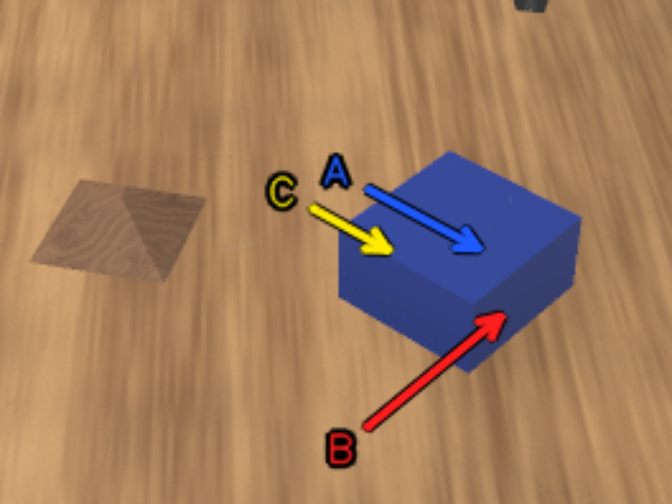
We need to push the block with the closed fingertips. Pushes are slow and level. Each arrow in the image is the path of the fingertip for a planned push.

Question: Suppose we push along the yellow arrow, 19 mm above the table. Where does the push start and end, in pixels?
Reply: From (313, 208) to (387, 249)

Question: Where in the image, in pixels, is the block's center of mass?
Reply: (458, 257)

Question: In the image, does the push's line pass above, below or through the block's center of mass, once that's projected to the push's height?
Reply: Below it

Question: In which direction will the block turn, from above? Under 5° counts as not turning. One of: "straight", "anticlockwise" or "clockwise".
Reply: anticlockwise
